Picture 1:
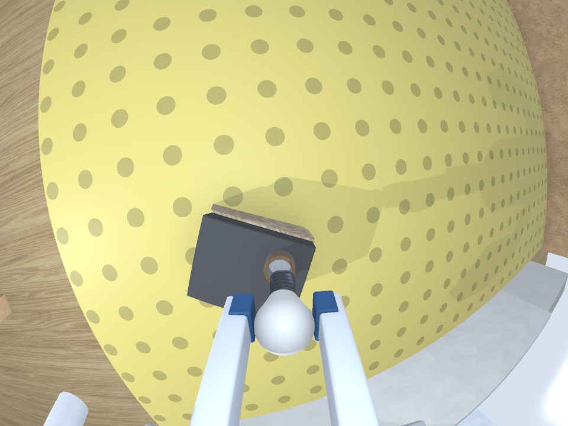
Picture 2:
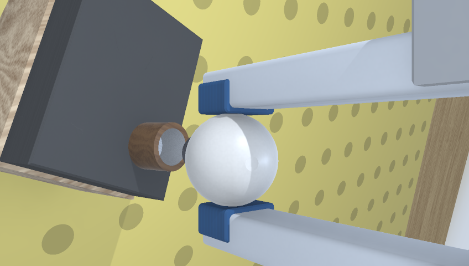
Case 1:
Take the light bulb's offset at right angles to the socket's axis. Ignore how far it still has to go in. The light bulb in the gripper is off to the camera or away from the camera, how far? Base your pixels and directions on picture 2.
Away from the camera, 0.9 mm.
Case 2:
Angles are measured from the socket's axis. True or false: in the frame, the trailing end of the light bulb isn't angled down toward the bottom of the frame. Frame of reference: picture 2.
False
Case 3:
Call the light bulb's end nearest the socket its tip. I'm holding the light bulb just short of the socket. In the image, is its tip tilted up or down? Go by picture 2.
Up
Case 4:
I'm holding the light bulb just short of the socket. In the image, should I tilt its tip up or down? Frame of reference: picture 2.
Down
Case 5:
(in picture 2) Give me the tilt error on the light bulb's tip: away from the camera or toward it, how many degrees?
Away from the camera, 29°
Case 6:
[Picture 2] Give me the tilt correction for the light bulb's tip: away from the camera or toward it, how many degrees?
Toward the camera, 29°
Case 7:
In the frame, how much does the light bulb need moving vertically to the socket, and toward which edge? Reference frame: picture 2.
1.6 mm, toward the top edge
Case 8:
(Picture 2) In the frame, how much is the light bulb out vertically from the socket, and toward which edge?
1.6 mm, toward the bottom edge
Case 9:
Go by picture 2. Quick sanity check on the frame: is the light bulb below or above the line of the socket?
Below
